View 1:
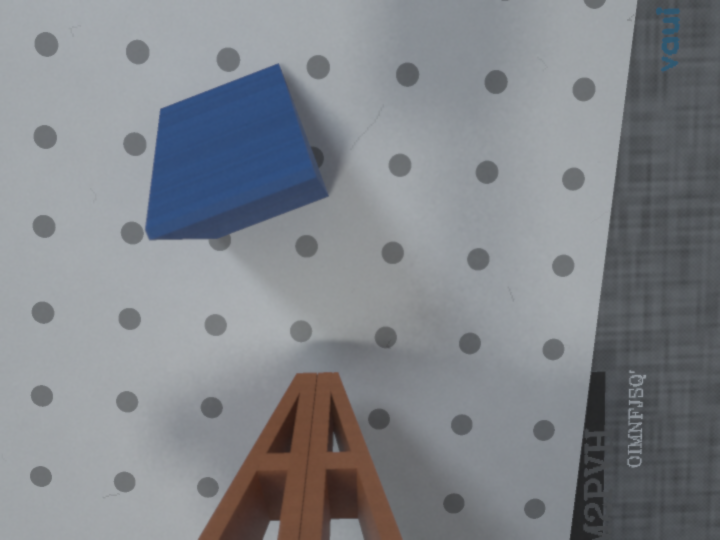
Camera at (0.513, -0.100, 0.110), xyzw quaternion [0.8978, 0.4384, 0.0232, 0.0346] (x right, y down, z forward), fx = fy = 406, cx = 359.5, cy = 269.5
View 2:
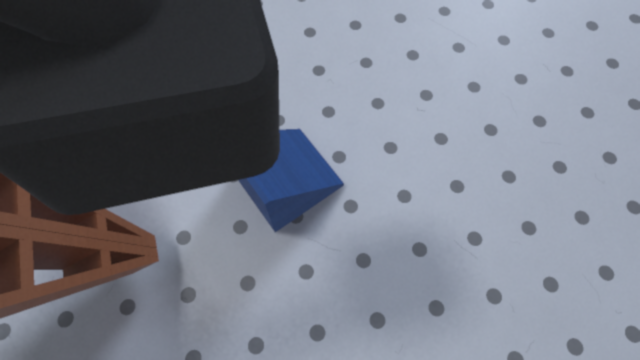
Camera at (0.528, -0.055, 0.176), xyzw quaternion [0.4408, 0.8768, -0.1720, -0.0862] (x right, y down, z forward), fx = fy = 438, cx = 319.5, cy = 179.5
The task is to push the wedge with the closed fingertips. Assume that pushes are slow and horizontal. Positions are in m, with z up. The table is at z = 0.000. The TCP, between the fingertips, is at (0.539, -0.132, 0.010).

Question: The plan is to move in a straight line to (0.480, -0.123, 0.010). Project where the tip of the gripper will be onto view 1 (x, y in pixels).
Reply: (195, 185)

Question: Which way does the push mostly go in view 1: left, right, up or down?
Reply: up

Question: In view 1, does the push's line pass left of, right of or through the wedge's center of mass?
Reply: Left of it

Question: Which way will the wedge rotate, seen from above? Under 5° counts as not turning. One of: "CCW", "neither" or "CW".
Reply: CW

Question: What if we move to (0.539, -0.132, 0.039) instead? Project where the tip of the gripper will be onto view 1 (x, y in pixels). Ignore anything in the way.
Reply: (305, 453)

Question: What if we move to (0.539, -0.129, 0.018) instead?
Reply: (327, 398)

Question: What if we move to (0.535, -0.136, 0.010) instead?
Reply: (295, 390)

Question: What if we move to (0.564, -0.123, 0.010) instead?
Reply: (408, 444)

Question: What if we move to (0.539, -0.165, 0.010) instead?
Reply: (217, 469)
